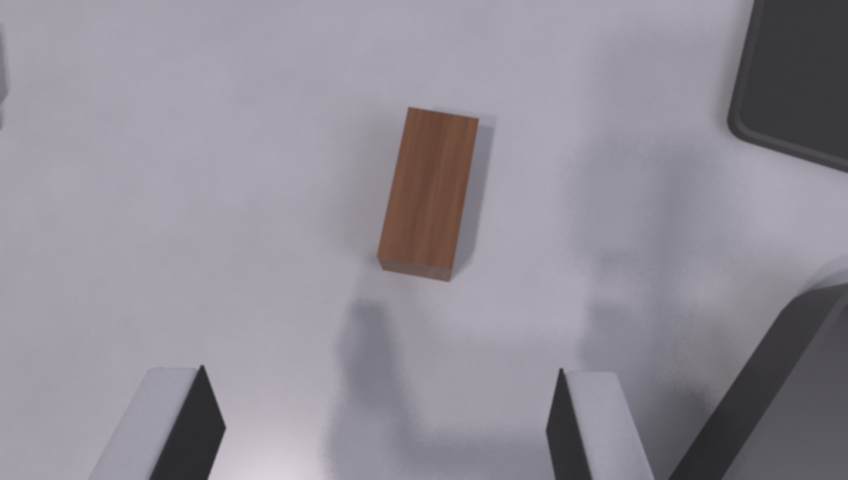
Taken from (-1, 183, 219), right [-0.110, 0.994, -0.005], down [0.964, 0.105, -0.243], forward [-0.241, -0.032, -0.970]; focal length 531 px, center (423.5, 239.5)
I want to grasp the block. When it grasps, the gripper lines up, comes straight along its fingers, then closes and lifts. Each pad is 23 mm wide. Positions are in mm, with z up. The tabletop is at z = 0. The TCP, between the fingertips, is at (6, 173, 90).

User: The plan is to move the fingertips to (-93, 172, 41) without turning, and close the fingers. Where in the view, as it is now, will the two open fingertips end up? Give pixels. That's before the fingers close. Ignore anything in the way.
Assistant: (319, 112) and (531, 113)

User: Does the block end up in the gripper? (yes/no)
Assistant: no

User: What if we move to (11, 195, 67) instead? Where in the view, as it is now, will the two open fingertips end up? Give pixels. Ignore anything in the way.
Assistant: (323, 424) and (610, 426)
